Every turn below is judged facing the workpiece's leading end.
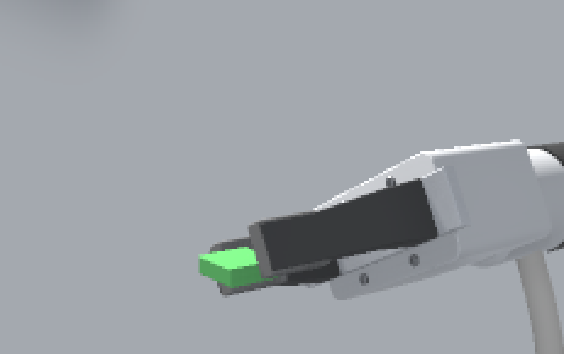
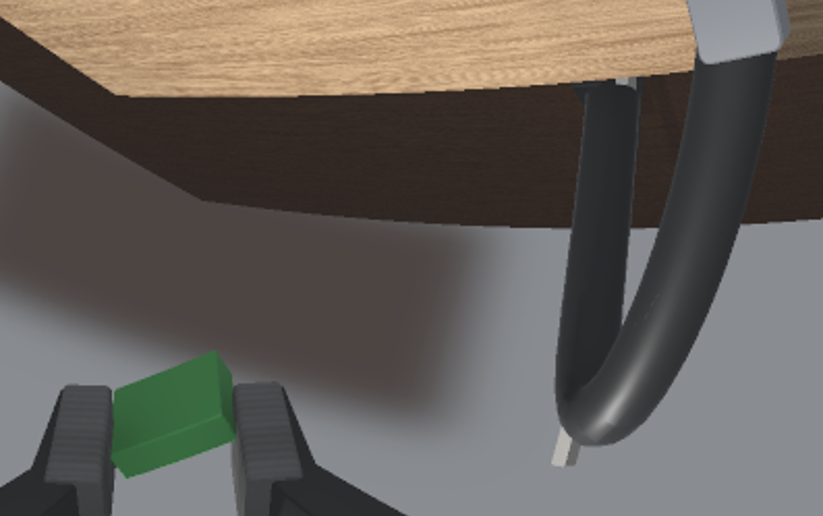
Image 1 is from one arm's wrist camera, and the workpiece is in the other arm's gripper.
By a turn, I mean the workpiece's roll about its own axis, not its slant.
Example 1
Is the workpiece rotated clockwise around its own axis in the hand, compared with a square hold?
Yes

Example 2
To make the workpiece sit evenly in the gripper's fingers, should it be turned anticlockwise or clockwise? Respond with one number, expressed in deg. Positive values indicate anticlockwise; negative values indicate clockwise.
27
